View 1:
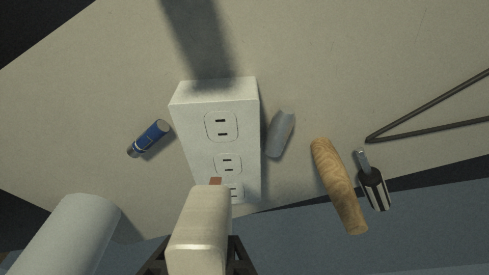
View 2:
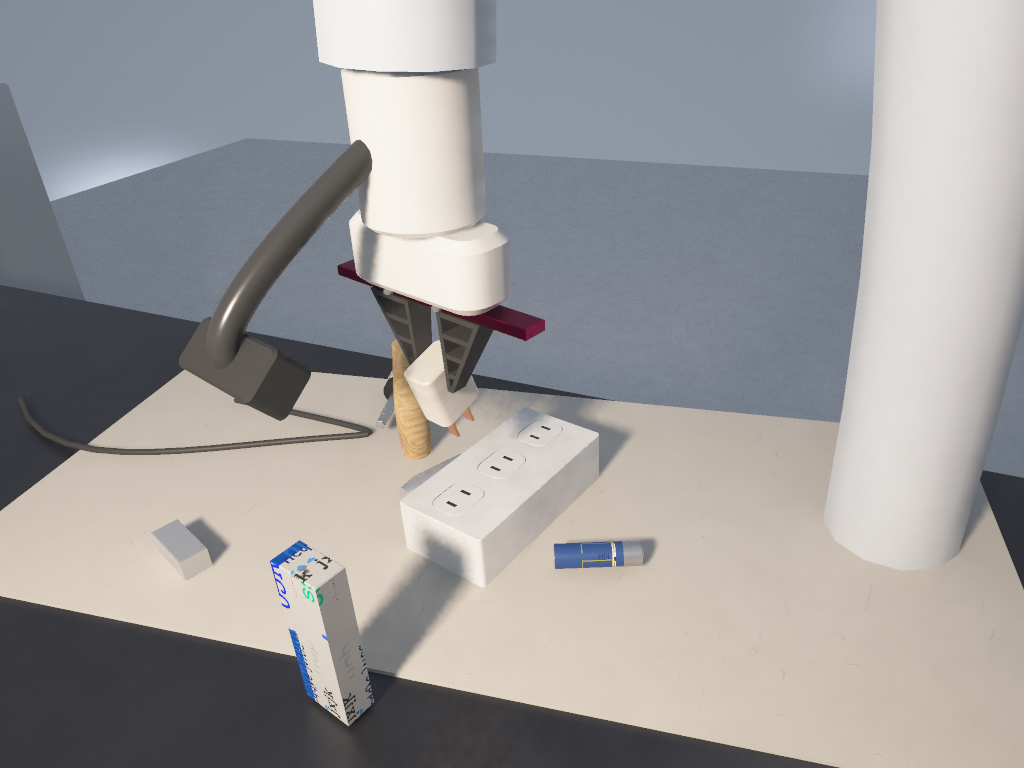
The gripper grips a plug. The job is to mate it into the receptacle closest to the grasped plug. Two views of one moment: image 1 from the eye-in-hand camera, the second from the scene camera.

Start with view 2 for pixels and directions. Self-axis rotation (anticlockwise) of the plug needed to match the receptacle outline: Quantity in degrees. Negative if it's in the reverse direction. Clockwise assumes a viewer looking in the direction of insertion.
4
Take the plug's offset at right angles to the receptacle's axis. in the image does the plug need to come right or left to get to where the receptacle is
left
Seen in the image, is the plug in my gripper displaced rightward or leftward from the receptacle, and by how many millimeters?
Rightward, 6.6 mm
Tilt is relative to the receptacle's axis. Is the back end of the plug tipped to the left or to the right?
left
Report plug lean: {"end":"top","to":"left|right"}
{"end":"top","to":"left"}
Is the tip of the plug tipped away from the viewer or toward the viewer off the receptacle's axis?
away
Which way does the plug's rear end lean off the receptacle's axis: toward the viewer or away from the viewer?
toward
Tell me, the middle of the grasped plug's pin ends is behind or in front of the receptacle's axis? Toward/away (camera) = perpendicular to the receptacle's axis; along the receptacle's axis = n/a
behind
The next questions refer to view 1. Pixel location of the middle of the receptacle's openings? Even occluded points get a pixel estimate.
(221, 127)
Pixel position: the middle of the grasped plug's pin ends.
(217, 186)
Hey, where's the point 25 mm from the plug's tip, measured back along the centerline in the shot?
(210, 217)
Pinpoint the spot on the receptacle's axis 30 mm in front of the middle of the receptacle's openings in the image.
(218, 157)
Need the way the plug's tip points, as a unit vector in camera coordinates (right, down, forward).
[0.01, -0.36, 0.93]
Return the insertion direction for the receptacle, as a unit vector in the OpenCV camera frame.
[-0.01, -0.65, 0.76]
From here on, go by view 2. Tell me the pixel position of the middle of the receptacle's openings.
(458, 498)
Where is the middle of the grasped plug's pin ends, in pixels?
(462, 426)
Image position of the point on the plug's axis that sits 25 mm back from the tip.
(449, 397)
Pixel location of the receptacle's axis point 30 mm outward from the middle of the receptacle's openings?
(454, 456)
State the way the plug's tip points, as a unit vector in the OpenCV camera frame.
[0.25, 0.67, 0.70]
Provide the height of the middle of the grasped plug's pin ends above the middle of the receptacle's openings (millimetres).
45.3
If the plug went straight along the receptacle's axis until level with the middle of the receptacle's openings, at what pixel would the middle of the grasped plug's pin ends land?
(469, 490)
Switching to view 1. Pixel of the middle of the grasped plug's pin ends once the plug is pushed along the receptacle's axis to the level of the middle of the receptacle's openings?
(222, 136)
